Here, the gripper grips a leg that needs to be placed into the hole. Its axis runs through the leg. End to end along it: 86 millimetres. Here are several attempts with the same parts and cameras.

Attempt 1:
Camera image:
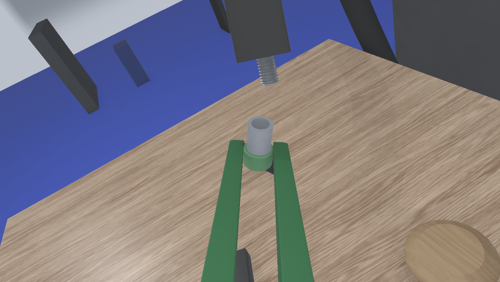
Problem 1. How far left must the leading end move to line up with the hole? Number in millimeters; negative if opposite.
2.8
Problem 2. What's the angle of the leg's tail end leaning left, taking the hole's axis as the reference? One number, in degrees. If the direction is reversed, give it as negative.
16
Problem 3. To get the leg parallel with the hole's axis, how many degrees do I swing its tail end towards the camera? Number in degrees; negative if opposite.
14

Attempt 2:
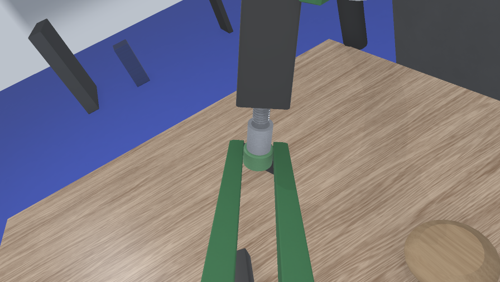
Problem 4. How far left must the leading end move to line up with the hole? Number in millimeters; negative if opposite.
0.0
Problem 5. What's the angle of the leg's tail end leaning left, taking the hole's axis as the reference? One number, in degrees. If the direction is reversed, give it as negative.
0
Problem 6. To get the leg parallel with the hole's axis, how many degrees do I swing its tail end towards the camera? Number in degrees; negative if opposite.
0

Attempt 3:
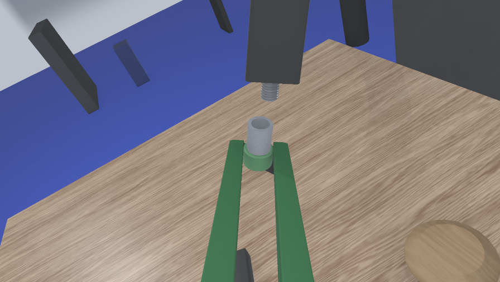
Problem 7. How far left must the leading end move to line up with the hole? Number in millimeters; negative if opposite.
2.9
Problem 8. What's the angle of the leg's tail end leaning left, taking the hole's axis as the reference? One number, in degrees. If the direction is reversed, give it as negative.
0
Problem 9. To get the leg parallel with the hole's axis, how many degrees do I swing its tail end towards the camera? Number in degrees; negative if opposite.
0

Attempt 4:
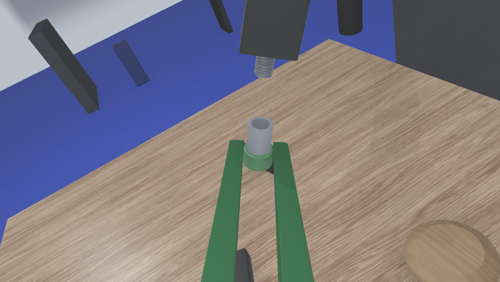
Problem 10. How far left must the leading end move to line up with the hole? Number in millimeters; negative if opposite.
-0.6
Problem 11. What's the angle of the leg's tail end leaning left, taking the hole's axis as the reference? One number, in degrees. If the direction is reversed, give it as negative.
-5
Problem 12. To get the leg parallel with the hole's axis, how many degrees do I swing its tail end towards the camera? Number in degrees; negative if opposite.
-2

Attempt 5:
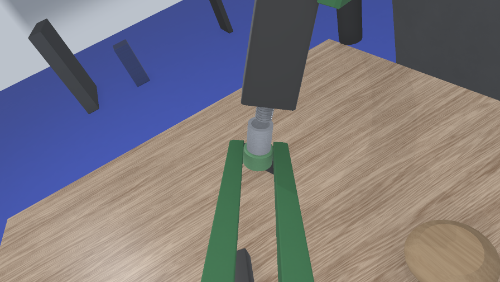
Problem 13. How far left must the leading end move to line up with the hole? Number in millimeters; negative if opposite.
1.1
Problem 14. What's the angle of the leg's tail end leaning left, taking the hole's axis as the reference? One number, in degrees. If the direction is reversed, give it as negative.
-4
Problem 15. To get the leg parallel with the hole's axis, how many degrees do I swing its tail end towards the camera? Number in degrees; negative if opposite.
-2

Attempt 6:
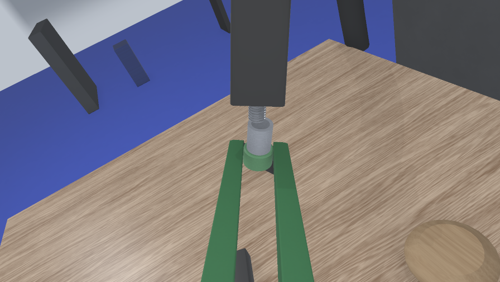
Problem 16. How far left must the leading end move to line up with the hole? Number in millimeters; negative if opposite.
-1.8
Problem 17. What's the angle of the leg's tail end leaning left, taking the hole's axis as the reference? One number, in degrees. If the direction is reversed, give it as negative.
2
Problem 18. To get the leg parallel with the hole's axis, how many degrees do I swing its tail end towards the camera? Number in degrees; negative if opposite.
1

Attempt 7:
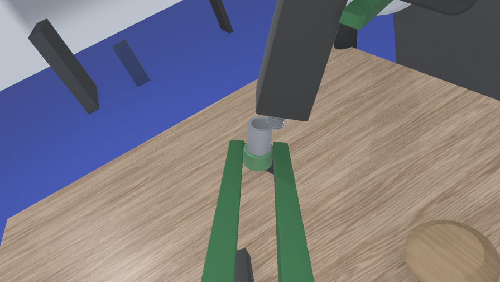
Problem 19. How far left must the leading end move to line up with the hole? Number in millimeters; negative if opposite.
6.5
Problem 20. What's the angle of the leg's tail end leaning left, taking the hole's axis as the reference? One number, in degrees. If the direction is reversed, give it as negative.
-7
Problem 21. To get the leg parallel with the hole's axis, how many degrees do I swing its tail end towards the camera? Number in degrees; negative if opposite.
-5
